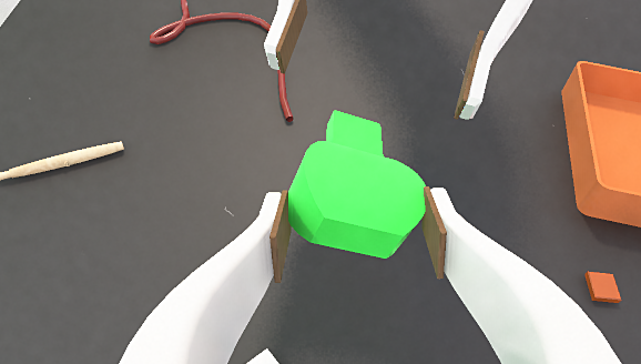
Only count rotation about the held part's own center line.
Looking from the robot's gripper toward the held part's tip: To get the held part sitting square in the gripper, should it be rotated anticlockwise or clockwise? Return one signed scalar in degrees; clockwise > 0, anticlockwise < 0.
-22
